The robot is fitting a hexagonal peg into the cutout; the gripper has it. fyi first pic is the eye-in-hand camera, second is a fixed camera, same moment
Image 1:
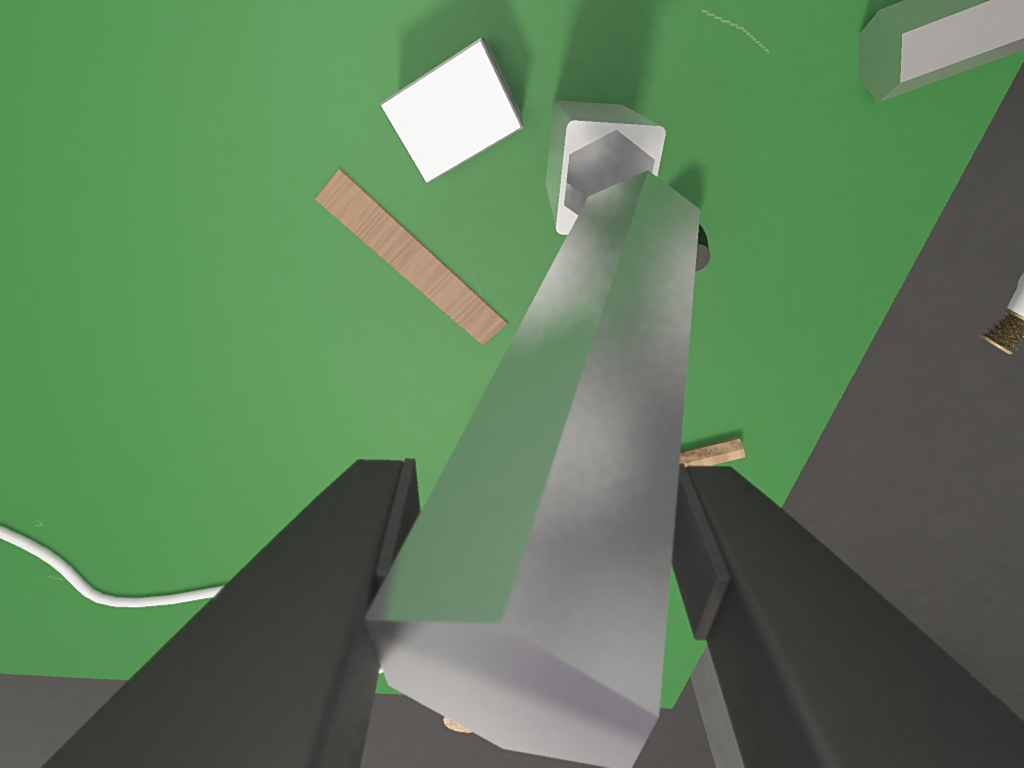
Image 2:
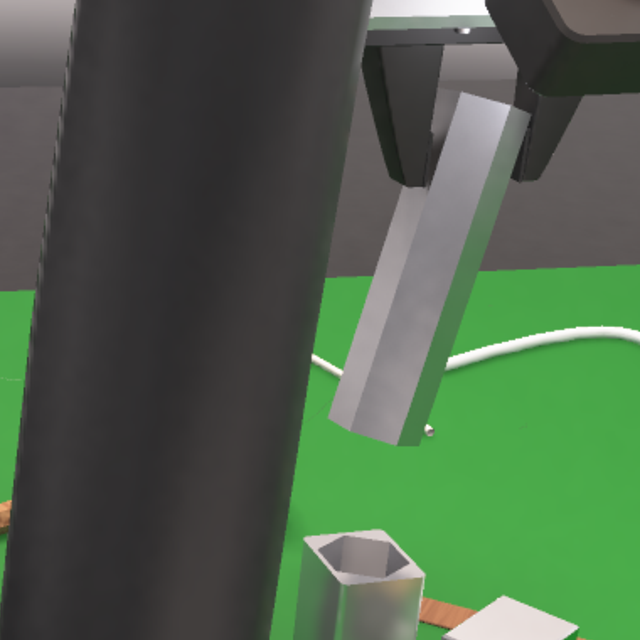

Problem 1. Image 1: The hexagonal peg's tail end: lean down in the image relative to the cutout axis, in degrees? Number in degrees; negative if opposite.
7
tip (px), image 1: [637, 233]
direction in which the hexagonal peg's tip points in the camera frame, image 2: [-0.27, 0.94, 0.20]
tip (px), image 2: [373, 432]
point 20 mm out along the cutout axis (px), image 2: [369, 505]
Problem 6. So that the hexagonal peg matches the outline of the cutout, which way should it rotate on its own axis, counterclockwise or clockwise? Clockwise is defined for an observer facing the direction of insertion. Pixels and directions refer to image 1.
clockwise
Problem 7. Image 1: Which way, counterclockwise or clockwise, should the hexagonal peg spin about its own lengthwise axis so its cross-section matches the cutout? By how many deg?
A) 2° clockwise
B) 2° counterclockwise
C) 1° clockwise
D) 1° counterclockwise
A
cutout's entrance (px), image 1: [608, 183]
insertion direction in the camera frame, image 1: [0.00, -0.55, 0.84]
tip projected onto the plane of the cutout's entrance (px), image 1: [609, 190]
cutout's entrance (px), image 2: [363, 556]
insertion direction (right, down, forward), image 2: [-0.03, 0.91, 0.41]
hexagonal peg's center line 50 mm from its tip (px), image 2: [419, 291]
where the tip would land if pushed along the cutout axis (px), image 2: [358, 553]
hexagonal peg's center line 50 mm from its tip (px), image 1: [606, 339]
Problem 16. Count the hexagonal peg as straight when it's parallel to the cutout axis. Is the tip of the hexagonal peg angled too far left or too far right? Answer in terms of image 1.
Too far right
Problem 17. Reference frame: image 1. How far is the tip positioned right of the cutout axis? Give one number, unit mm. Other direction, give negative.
1
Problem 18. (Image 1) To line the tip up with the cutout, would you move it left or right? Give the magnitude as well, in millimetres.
left, 1 mm
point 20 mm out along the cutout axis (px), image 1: [618, 198]
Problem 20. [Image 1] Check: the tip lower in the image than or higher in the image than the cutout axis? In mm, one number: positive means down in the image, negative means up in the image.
2
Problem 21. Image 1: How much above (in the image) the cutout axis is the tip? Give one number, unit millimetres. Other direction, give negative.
-2
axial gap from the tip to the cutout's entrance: 47 mm
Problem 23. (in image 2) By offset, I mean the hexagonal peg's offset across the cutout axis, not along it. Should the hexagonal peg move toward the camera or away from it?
toward
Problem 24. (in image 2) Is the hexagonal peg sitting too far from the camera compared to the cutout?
Yes
